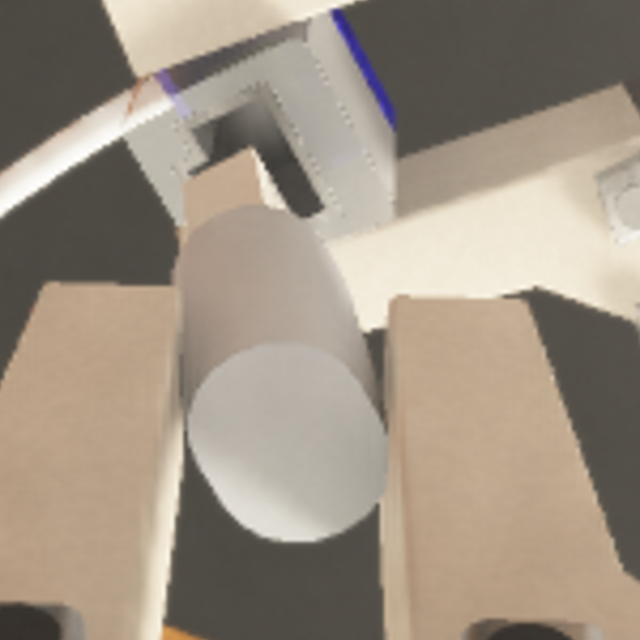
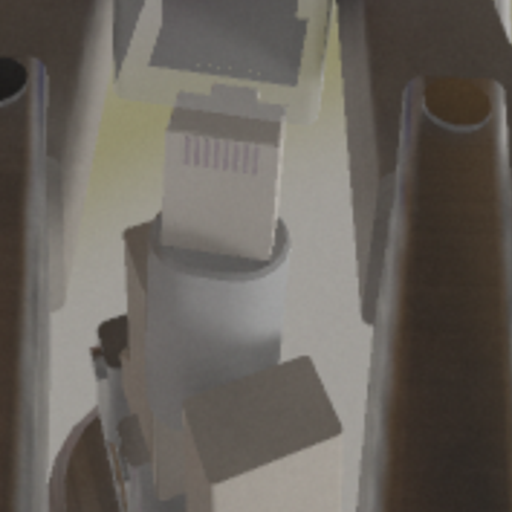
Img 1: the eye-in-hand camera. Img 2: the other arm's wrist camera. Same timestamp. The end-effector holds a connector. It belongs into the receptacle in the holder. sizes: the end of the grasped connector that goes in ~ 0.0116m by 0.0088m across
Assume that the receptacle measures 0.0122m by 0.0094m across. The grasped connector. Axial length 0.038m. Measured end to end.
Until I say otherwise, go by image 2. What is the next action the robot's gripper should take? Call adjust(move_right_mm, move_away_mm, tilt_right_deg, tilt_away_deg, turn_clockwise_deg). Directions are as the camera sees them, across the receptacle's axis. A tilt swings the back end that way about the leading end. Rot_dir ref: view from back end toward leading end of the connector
adjust(-0.1, 0.0, 1, 9, 0)
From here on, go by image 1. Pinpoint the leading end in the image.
[250, 220]
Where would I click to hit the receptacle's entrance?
[258, 169]
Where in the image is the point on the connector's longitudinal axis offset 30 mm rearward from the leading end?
[280, 386]
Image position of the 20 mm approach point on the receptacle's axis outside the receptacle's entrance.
[239, 274]
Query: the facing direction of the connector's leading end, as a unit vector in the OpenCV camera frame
[-0.09, -0.36, 0.93]
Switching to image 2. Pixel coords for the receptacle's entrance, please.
[230, 41]
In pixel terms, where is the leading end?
[227, 116]
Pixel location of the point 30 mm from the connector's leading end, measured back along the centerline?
[213, 338]
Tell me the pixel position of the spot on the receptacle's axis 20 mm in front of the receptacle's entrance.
[224, 180]
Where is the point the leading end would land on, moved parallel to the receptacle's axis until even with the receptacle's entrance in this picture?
[231, 41]
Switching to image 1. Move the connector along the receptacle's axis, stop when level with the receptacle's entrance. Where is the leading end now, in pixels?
[259, 170]
